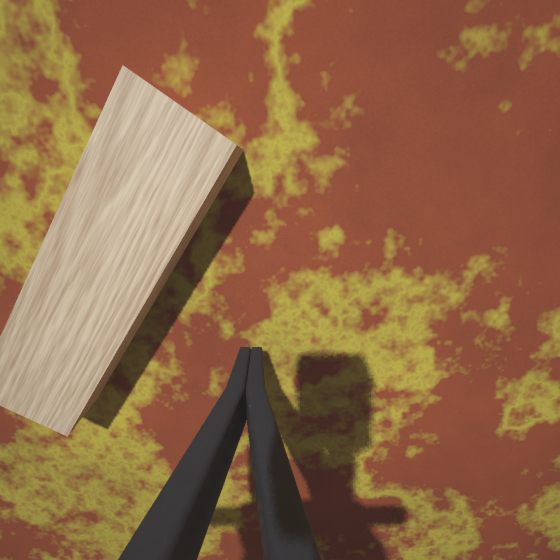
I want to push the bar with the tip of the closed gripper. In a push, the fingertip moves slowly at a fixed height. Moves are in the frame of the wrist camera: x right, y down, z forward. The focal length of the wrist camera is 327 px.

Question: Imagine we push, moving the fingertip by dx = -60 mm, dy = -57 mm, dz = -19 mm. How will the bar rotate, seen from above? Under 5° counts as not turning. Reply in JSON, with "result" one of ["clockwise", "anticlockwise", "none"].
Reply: {"result": "anticlockwise"}
